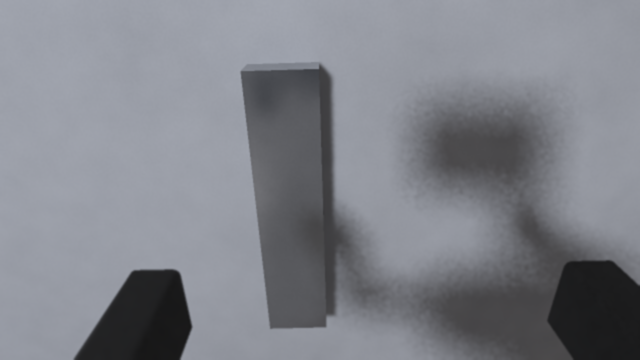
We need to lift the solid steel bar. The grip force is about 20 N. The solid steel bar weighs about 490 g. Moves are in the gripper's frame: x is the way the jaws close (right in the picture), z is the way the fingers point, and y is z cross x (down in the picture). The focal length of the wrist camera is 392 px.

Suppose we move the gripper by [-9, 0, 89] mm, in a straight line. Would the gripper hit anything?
No.

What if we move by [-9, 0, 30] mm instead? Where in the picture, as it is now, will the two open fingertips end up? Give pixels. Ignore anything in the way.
[186, 226] and [464, 220]

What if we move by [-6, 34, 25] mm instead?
[211, 327] and [466, 322]

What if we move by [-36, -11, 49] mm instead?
[114, 167] and [366, 161]

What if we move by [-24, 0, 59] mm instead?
[171, 183] and [397, 178]
